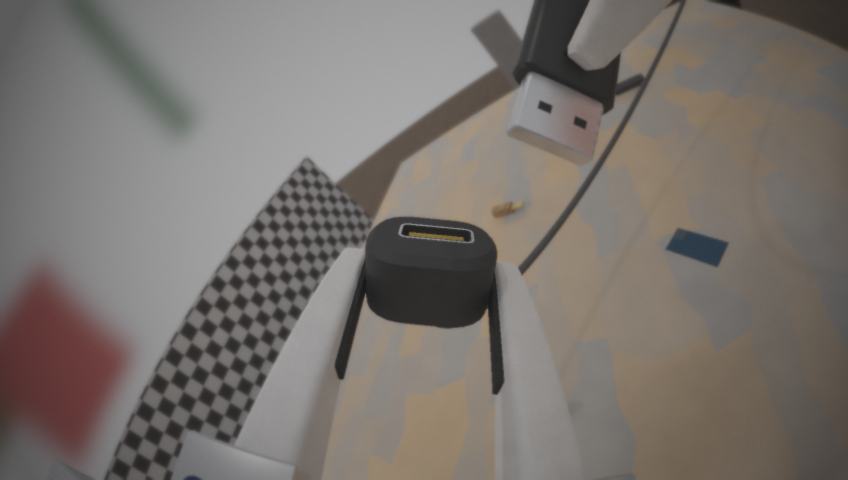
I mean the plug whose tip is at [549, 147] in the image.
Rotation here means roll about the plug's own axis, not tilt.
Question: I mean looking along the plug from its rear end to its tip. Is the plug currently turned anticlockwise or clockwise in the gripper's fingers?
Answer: Clockwise
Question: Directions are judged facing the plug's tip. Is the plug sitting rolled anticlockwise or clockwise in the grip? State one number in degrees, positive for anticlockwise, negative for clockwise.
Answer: +4
